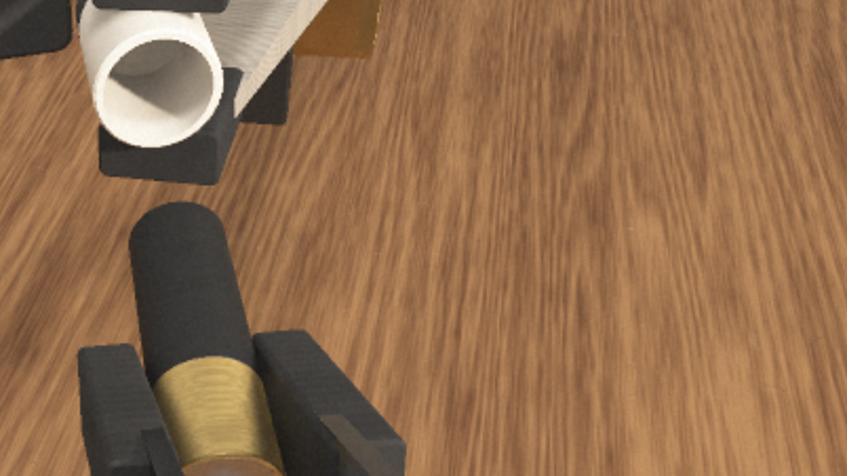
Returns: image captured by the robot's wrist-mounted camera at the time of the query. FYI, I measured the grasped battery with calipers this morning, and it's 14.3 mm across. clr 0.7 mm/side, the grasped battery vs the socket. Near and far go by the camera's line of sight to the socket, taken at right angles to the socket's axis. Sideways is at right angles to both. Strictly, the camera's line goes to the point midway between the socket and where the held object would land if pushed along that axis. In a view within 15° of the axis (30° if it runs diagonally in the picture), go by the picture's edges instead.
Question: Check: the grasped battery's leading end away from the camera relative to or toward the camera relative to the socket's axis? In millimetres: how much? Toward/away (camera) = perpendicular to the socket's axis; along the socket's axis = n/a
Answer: away, 20.8 mm

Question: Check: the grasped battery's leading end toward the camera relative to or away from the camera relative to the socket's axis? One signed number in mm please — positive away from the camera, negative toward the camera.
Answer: +20.8
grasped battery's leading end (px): (176, 240)
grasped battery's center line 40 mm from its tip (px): (212, 433)
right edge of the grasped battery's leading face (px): (223, 226)
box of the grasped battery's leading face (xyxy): [128, 199, 224, 277]
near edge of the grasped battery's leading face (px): (164, 202)
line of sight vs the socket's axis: 29°
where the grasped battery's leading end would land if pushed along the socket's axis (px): (169, 214)
